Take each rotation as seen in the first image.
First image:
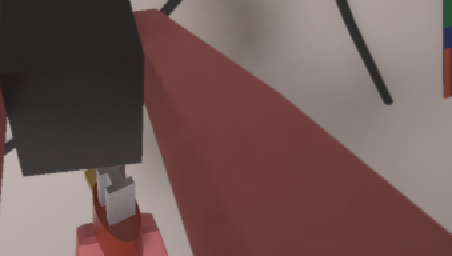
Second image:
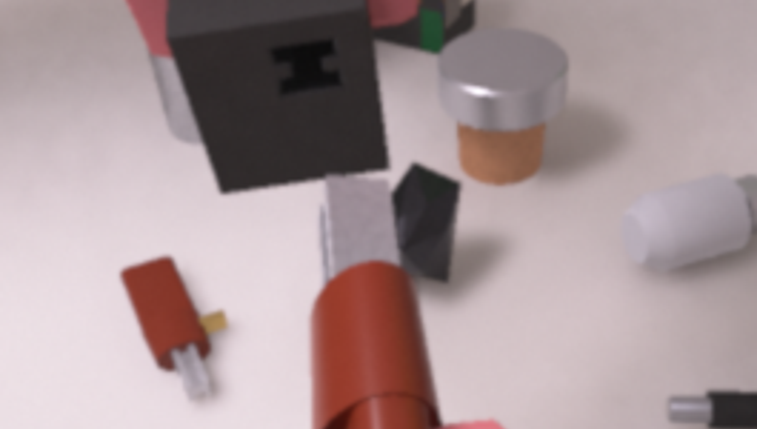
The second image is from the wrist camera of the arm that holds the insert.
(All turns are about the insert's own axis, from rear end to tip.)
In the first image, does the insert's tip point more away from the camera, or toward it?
toward

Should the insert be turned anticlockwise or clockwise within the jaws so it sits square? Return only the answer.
clockwise

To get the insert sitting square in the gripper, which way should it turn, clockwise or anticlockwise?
clockwise
